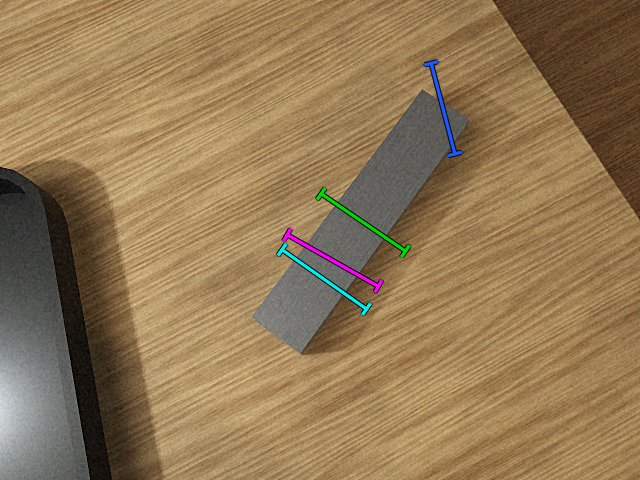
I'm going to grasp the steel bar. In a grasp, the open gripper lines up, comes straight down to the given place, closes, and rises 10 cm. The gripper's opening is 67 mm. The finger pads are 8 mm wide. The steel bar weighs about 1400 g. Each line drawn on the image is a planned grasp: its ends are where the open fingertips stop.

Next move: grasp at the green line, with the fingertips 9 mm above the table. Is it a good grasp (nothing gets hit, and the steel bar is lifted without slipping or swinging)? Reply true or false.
true

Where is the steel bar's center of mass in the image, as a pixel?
[362, 220]
